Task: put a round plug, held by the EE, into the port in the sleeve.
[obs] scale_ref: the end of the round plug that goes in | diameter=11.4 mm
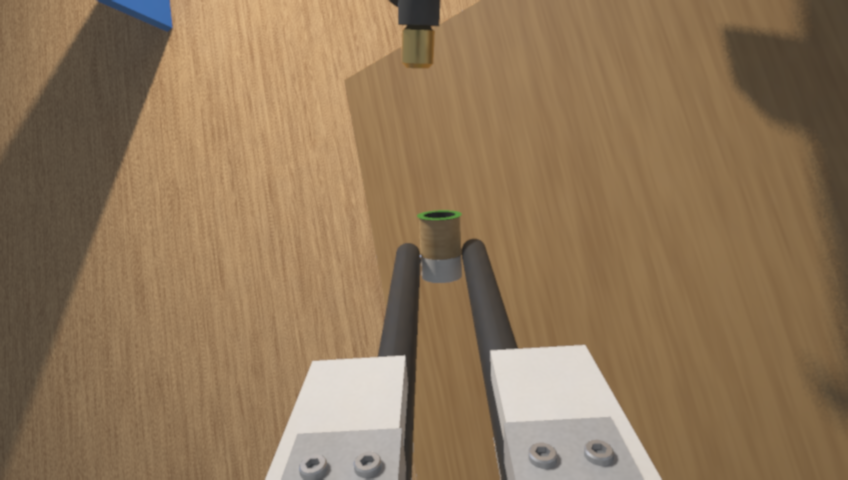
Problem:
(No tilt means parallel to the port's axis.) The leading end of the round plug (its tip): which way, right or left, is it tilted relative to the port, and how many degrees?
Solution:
Left, 5°
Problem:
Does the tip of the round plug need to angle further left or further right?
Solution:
Further right
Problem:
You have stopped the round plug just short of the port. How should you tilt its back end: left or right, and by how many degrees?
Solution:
Left, 5°
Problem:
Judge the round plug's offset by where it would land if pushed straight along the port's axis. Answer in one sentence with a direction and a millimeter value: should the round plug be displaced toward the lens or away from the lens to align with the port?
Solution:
It should be displaced 7.1 mm toward the lens.
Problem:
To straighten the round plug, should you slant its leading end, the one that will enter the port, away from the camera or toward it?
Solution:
toward
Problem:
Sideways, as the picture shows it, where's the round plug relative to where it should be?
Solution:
Too far left
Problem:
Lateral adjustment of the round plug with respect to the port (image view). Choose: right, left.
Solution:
Right
